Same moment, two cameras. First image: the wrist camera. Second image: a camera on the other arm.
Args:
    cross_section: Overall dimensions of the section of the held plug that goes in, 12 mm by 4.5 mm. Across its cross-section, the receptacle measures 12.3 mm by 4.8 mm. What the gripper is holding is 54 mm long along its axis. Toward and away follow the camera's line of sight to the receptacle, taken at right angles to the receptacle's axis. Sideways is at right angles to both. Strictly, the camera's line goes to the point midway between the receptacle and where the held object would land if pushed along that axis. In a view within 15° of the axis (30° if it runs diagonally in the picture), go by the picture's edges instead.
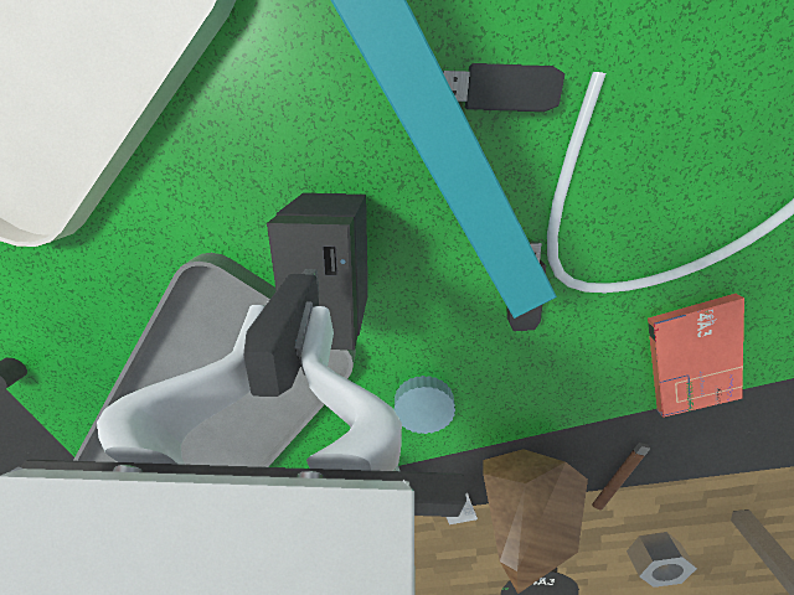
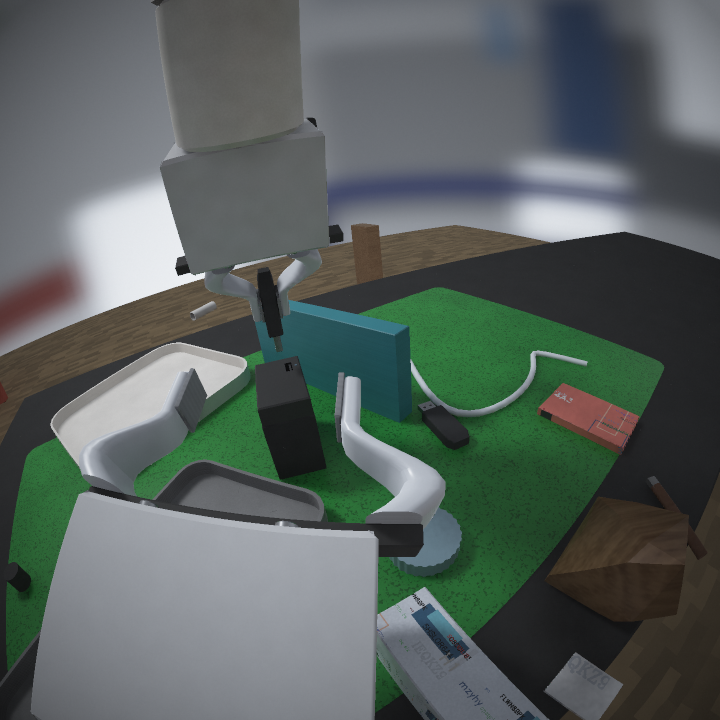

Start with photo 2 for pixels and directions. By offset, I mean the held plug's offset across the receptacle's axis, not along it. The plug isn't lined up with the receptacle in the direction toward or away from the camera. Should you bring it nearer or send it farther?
Farther
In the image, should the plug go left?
No
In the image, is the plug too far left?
Yes
